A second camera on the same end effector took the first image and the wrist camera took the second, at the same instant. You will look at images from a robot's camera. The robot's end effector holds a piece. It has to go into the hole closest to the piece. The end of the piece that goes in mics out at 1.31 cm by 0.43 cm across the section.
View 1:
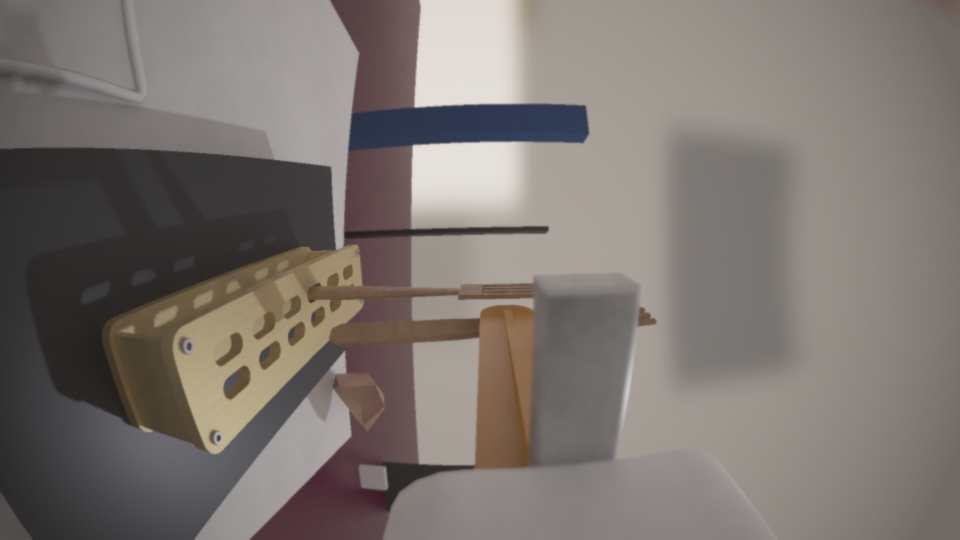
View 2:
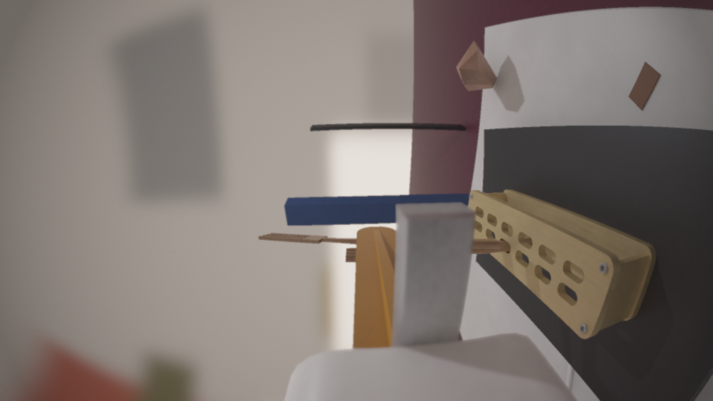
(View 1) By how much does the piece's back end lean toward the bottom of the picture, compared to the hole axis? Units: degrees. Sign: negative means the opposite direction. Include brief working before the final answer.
Leading end at (331, 334)
50 mm back along its center line: (450, 329)
If it were straight, that would be at (450, 336)
The difference has a component of 6.9 px toward the top of the picture
At about 2.49 px/mm, that's 6.9 / 2.49 = 2.8 mm
Its back end leans asin(2.8 / 50) = 3° that way, so its leading end points toward the bottom of the picture
So: -3

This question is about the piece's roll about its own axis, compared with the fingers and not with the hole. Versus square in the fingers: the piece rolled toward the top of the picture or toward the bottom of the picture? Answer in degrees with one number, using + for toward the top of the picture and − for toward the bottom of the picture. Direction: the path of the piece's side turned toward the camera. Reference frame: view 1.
-12

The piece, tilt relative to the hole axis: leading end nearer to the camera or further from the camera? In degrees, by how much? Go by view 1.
9° nearer

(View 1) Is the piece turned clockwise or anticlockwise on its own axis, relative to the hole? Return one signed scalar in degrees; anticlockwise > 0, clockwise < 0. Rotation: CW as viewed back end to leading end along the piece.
+12
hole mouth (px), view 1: (296, 333)
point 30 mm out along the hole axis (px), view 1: (360, 335)
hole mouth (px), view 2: (525, 240)
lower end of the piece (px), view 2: (502, 243)
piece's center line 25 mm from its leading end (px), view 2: (461, 243)
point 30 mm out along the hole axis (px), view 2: (482, 244)
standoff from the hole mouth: 17.0 mm
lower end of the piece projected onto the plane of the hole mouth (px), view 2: (525, 241)
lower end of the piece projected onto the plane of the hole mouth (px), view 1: (296, 333)
